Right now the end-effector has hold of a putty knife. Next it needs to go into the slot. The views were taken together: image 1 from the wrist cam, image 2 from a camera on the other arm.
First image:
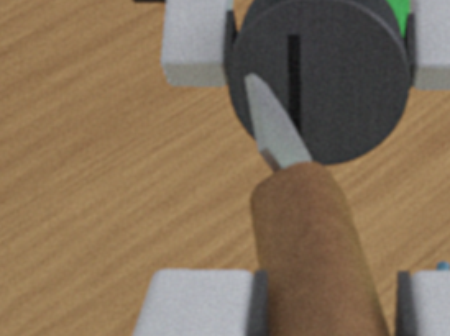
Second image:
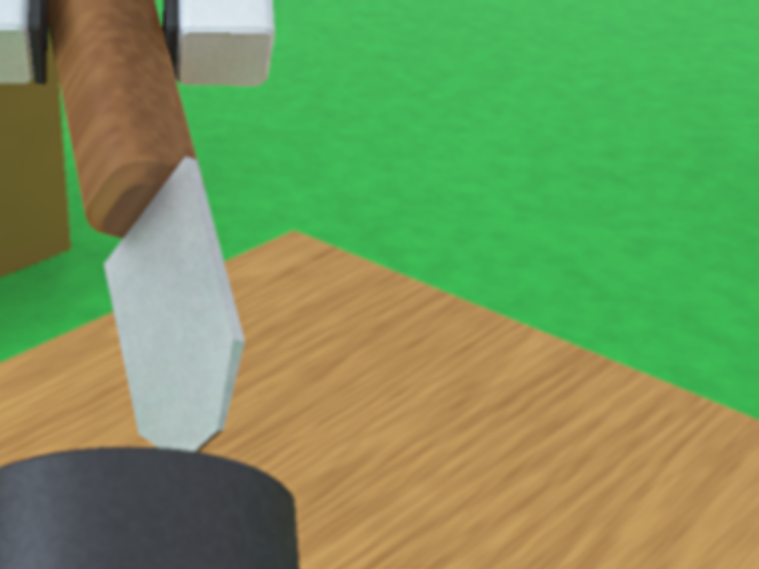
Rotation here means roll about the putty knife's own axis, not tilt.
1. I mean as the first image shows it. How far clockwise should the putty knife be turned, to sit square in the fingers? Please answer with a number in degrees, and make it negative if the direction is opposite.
+29
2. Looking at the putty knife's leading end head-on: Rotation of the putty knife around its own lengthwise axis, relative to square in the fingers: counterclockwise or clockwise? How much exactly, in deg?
Clockwise, 29°
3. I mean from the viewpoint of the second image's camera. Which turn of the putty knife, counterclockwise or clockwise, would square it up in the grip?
Counterclockwise
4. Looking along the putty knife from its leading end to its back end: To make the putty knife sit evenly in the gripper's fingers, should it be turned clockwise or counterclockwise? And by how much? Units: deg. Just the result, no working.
Counterclockwise, 29°
